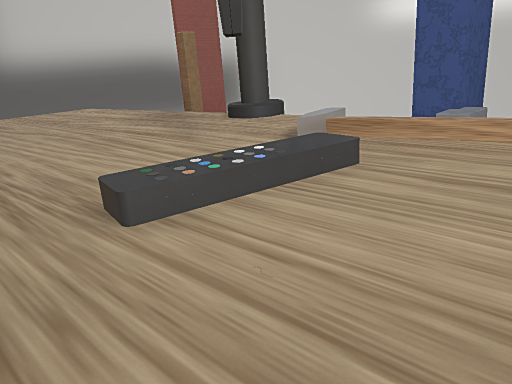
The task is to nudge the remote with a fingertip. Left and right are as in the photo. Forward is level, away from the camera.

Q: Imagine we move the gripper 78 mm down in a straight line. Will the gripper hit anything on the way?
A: Yes.
